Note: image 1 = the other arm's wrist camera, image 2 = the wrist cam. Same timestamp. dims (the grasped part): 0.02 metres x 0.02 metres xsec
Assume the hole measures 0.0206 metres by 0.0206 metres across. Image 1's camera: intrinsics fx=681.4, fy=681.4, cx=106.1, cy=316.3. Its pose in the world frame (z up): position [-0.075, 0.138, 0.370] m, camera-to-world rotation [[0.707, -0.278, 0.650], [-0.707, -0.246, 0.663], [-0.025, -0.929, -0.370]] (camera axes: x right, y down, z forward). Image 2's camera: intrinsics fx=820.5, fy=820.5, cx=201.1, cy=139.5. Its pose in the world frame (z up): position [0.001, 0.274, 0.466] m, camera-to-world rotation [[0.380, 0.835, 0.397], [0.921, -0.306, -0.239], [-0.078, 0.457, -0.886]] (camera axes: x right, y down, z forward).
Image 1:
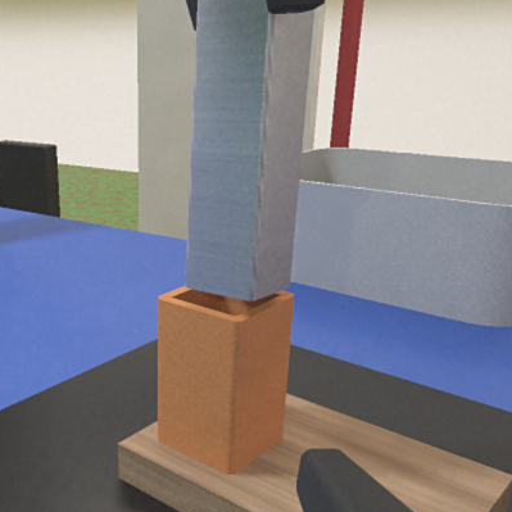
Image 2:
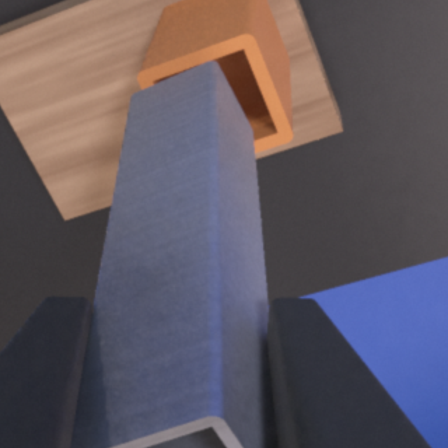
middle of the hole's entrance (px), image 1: [226, 296]
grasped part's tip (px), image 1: [237, 286]
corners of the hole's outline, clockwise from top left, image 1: [170, 297], [217, 278], [281, 294], [235, 316]
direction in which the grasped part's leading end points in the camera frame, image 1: [-0.01, 0.96, 0.29]
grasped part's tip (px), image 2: [192, 116]
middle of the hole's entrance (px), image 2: [215, 107]
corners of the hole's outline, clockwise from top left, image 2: [152, 81], [243, 48], [278, 133], [190, 161]
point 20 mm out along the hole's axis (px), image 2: [209, 151]
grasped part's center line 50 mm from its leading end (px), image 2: [186, 272]
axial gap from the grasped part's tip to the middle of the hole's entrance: 4 mm
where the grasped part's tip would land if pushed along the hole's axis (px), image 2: [194, 108]
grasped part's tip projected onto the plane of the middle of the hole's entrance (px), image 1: [236, 301]
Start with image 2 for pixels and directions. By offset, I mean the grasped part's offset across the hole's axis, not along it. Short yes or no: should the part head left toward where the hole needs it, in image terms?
No
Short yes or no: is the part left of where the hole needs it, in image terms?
Yes
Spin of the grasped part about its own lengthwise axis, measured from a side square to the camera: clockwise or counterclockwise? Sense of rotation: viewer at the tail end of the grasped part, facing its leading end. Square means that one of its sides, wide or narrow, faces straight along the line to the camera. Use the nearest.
counterclockwise
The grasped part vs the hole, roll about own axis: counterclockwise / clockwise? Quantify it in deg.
counterclockwise, 3.2°
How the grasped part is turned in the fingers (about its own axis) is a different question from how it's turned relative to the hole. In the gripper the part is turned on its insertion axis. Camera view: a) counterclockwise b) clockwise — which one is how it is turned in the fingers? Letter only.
a
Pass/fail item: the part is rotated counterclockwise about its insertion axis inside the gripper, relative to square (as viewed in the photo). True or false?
True
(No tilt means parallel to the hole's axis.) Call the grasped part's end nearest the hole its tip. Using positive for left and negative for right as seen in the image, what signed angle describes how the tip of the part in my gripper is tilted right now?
4.5°
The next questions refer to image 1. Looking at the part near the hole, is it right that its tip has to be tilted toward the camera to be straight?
No
